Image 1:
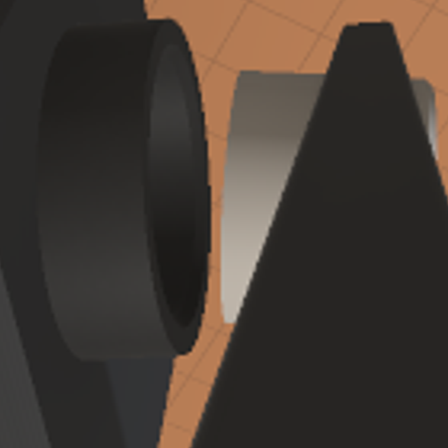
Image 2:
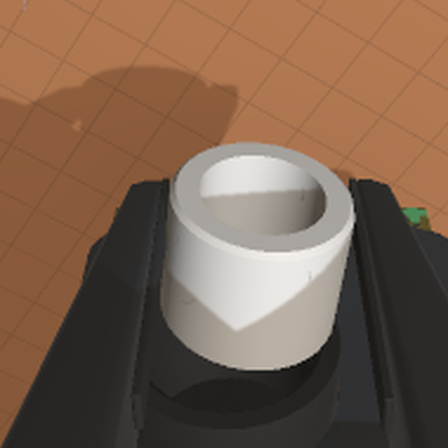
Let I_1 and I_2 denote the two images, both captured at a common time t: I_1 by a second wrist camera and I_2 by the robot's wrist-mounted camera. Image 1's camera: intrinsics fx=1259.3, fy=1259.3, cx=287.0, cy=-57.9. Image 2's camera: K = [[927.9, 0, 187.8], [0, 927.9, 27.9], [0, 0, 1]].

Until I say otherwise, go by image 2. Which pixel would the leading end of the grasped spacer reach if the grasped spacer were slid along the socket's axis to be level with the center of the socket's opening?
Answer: (247, 327)

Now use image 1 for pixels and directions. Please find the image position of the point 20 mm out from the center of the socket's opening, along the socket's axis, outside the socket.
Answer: (408, 169)

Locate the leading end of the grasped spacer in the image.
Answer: (235, 194)

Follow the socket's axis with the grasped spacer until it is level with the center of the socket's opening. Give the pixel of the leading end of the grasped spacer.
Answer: (187, 197)

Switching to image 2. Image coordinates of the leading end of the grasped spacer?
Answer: (246, 301)

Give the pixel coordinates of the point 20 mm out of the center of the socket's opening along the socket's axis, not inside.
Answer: (221, 209)

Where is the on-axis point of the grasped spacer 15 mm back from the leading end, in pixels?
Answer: (260, 208)

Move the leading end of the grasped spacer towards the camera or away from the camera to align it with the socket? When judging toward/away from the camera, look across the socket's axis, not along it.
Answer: Towards

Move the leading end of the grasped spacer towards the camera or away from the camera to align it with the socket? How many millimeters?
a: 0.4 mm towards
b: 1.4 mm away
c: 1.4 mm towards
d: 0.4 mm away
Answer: c

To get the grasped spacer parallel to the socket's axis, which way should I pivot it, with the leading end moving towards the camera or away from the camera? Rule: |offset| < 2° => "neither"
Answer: neither

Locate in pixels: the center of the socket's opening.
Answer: (226, 335)

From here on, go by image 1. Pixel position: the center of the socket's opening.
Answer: (180, 182)

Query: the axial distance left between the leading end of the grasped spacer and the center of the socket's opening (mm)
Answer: 4.3 mm

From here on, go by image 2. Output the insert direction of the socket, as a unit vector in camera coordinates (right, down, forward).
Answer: [0.04, 0.90, 0.44]

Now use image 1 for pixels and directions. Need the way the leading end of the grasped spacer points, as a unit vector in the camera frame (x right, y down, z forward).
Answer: [-1.00, -0.04, 0.06]

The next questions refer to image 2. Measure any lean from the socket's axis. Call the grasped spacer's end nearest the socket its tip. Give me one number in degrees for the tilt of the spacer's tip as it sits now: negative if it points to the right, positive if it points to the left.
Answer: +7°

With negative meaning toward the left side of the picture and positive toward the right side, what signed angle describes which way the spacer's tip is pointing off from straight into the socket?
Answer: -7°
